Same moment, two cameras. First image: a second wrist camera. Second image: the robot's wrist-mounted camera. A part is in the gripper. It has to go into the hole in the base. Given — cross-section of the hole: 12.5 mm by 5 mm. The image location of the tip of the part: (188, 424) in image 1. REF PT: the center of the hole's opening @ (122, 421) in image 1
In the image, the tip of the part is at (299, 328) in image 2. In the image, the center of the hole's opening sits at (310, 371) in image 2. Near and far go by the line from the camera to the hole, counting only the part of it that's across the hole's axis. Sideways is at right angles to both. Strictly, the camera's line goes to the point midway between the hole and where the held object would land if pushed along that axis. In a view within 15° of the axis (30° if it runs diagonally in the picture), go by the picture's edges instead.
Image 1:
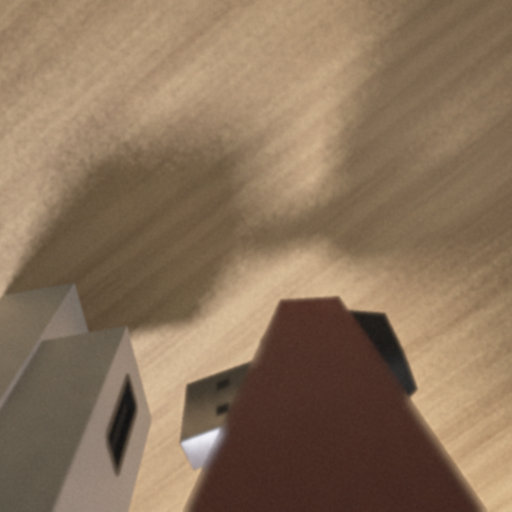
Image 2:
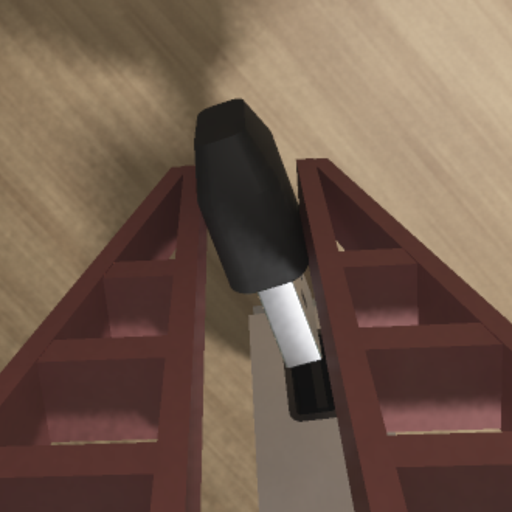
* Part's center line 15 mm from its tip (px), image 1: (295, 386)
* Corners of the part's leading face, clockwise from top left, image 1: (185, 383), (197, 409), (192, 472), (178, 442)
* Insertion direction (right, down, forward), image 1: [-0.98, 0.18, 0.06]
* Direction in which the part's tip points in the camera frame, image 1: [-0.94, 0.35, 0.04]
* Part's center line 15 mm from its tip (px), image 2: (260, 225)
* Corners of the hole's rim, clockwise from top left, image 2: (287, 338), (321, 333), (336, 410), (296, 415)
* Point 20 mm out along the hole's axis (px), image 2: (285, 241)
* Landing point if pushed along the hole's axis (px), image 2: (311, 392)
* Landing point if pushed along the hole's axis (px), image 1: (117, 436)
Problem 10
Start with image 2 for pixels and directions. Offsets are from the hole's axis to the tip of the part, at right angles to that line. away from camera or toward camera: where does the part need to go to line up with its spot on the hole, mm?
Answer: away from camera, 3.2 mm
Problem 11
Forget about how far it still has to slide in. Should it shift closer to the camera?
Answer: No
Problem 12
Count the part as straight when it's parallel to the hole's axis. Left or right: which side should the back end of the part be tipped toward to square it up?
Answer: Right
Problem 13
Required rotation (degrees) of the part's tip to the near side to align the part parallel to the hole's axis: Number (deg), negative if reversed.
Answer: -3
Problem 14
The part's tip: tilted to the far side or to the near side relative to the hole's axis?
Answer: Near side
